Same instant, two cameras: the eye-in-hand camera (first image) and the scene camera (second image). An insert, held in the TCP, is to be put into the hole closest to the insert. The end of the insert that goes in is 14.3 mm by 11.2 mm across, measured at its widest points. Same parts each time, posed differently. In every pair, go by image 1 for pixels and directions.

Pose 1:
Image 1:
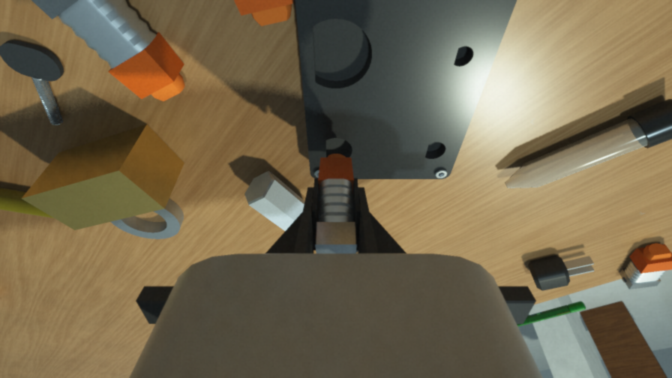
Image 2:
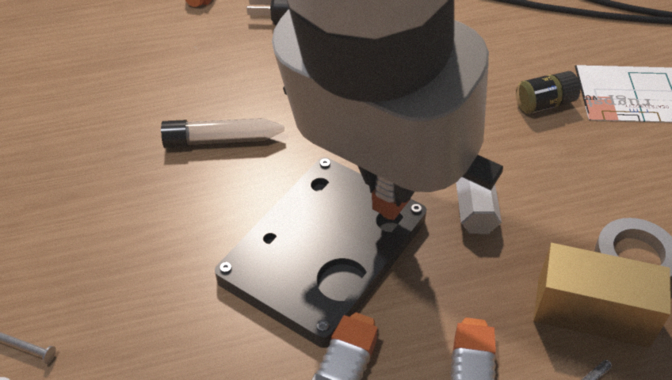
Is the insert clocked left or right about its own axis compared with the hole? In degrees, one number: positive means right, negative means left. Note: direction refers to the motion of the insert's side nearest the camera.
0.0
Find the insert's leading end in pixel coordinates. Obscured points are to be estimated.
(336, 162)
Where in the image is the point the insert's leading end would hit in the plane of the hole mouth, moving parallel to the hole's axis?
(336, 150)

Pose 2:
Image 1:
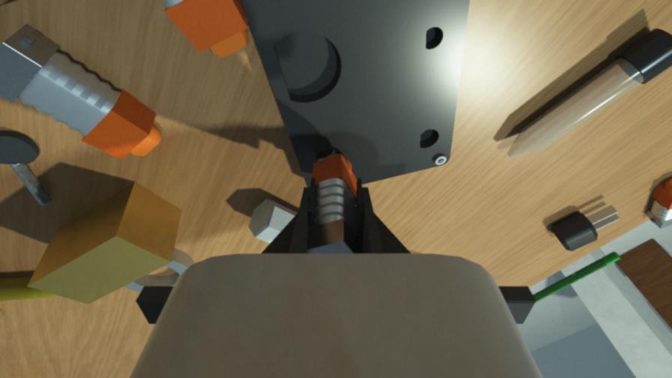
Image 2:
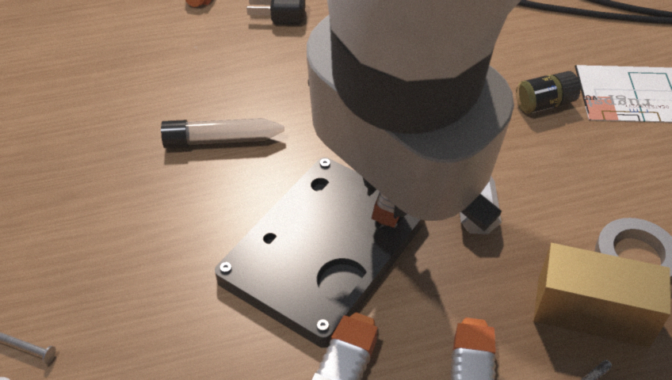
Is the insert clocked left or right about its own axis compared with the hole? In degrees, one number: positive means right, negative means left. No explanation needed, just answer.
-15.1
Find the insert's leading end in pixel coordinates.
(335, 162)
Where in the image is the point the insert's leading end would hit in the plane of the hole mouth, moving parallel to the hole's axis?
(335, 161)

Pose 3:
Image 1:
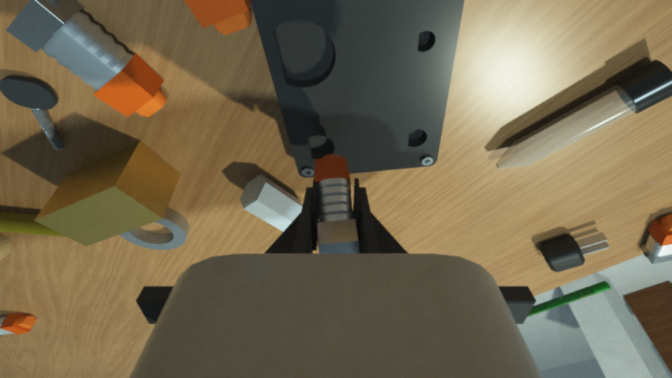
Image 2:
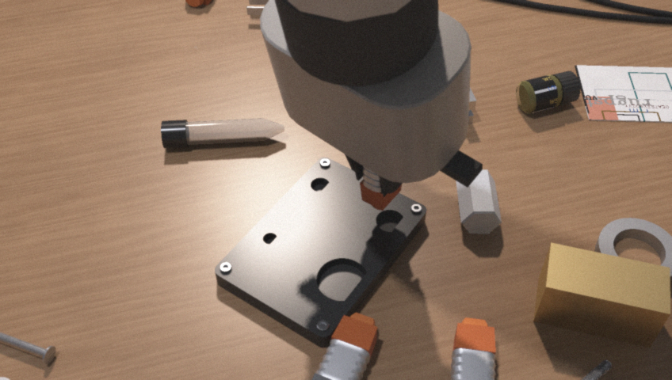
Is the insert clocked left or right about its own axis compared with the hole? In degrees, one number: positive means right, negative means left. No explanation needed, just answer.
2.4
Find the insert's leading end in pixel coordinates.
(331, 163)
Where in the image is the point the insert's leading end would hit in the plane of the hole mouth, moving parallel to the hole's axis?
(330, 146)

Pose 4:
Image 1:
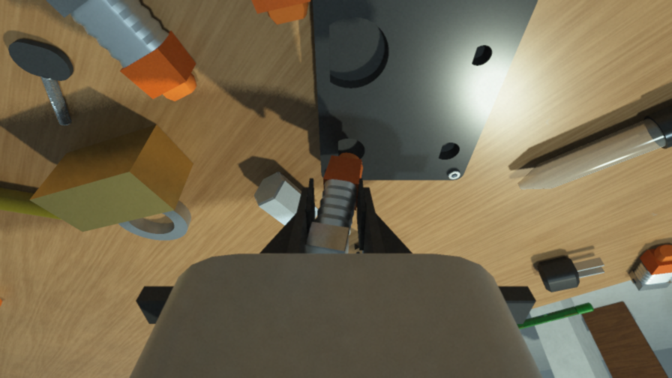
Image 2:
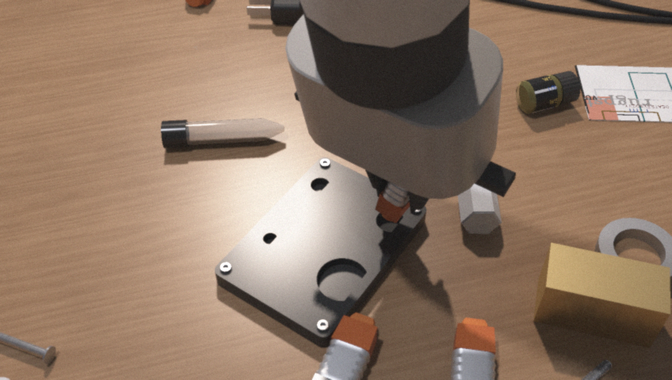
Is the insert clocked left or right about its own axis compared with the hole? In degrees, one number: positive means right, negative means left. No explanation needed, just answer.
0.0
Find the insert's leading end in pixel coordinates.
(348, 161)
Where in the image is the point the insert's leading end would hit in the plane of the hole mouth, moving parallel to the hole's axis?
(348, 151)
